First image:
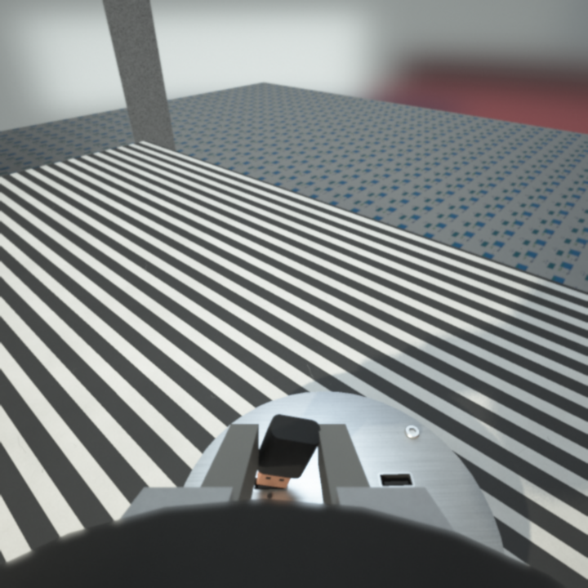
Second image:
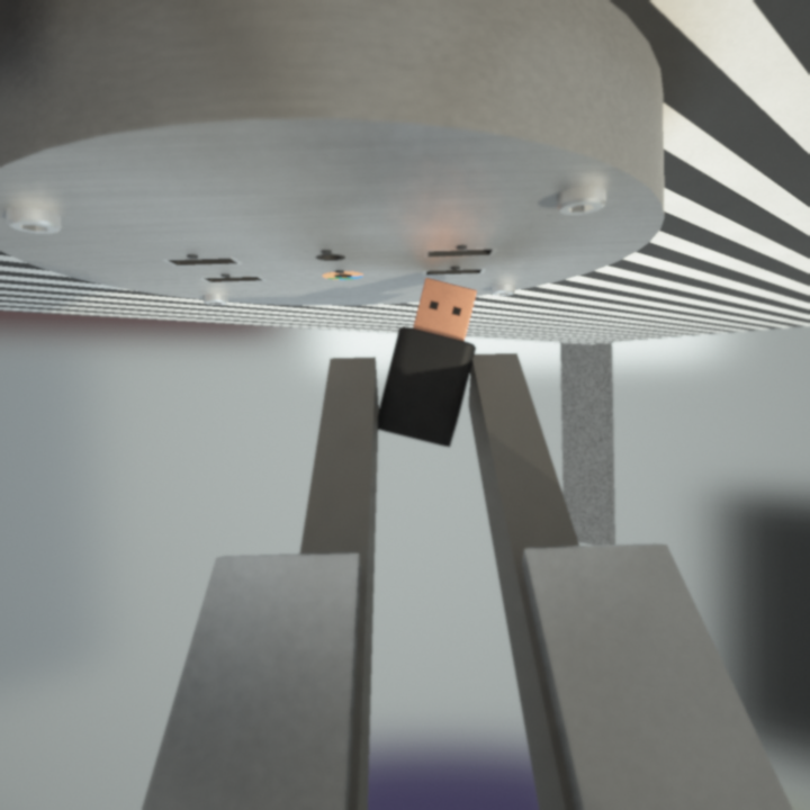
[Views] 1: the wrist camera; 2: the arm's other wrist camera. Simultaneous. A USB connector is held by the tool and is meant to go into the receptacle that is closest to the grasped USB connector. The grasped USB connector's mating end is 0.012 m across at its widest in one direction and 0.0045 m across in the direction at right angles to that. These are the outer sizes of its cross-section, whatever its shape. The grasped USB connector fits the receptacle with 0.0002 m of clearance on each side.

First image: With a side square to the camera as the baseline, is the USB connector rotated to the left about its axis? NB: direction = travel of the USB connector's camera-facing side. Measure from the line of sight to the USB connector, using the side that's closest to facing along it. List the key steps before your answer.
Across its leading end, its midline runs from [256, 478] to [286, 482]
Square to the camera, that would run from [258, 473] to [285, 488]
So it's rolled about 22° to the right
Final answer: no
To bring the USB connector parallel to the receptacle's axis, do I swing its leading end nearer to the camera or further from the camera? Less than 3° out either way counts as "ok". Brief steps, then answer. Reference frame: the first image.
Leading end at [271, 480]
30 mm back along its center line: [291, 438]
If it were straight, that would be at [268, 436]
The difference has a component of 2.5 px nearer to the camera
At about 2.5 px/mm, that's 2.5 / 2.5 = 1.0 mm
Its back end leans asin(1.0 / 30) = 2° that way, so its leading end points further from the camera
Final answer: ok
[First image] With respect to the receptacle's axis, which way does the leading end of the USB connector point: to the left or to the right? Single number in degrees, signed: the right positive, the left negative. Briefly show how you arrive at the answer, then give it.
Leading end at [271, 480]
30 mm back along its center line: [291, 438]
If it were straight, that would be at [268, 436]
The difference has a component of 22.9 px to the right
At about 2.85 px/mm, that's 22.9 / 2.85 = 8.0 mm
Its back end leans asin(8.0 / 30) = 15° that way, so its leading end points to the left
Final answer: -15
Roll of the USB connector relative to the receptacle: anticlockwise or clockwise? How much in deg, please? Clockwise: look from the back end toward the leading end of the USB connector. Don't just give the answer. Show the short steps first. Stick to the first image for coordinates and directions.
Across its leading end, its midline runs from [256, 478] to [286, 482]
Matched to the receptacle, that would run from [256, 479] to [286, 482]
So it's rolled about 2° clockwise
Final answer: clockwise, 2°
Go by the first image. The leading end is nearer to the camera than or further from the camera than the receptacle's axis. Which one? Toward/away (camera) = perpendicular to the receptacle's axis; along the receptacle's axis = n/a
nearer
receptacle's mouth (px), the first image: [269, 483]
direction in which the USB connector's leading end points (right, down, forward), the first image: [-0.27, 0.77, 0.58]
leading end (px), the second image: [450, 285]
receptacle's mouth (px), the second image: [453, 272]
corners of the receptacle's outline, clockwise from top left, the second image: [426, 270], [482, 268], [479, 273], [426, 275]
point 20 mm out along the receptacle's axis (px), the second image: [455, 359]
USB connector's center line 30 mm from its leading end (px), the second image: [418, 412]
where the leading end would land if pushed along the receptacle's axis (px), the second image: [450, 271]
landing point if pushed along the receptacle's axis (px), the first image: [271, 484]
